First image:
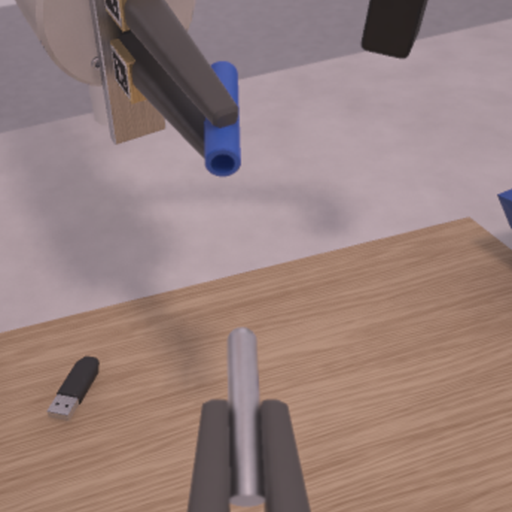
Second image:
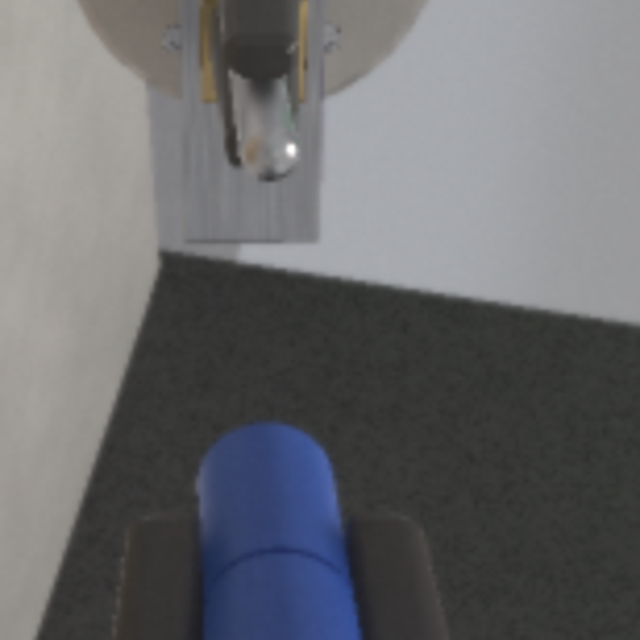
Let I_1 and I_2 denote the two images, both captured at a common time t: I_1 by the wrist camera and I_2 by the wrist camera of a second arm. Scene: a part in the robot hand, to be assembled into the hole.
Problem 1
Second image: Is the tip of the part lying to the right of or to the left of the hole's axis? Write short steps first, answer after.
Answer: Tip at (271, 162), hole at (264, 478)
Gap along the axis ≈ 60.1 mm
Pushed straight in, it lands at (315, 437)
Its miss has a component of 55.9 px right
Scale that way ≈ 12.73 px/mm
Offset = 55.9 / 12.73 = 4.4 mm
Answer: right
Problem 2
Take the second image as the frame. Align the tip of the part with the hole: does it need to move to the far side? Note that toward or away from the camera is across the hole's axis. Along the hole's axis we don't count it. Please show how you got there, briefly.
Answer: The second image: tip at (271, 162), hole at (264, 478)
The first image: tip at (241, 329), hole at (222, 163)
Let g be the gap along the axis, d the offset away from the second image's camera, and s the offset to the right in the second image
s ≈ 4.4 mm
In the second image it looks 34.4 mm out along the axis: 0.52 g - 0.85 d + 0.03 s = 34.4
In the first image it looks 3.9 mm across the axis (right is positive): -0.99 d + 0.16 s = 3.9
Solving: g = 60.6 mm, d = -3.2 mm
Answer: yes
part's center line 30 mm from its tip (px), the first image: (245, 457)
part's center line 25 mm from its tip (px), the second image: (258, 88)
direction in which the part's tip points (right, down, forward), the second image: [0.01, 0.40, -0.92]
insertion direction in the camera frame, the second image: [0.00, 0.39, -0.92]
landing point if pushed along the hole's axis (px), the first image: (236, 152)
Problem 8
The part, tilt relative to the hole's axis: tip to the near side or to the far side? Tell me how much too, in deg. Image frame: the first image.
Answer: 0°
